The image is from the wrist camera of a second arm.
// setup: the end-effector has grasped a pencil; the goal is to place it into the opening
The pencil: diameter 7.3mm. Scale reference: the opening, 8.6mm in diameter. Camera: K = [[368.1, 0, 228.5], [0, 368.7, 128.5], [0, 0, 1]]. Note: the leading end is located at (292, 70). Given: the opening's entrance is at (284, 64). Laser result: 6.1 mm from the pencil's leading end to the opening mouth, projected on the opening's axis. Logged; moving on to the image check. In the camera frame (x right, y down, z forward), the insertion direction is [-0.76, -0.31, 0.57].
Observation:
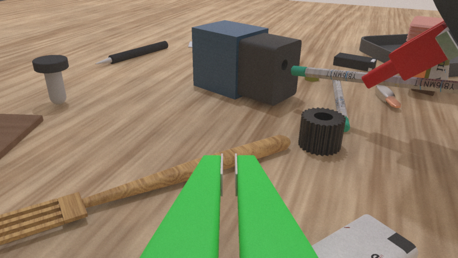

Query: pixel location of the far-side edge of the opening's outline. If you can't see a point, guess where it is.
(287, 65)

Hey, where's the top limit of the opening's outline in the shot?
(286, 59)

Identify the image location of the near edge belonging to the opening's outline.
(281, 64)

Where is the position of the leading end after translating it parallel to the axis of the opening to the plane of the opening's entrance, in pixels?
(285, 68)

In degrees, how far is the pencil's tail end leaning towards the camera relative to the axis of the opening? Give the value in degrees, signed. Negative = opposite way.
3

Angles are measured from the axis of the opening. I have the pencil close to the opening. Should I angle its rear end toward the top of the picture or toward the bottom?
Bottom

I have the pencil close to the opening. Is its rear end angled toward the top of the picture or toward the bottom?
Top
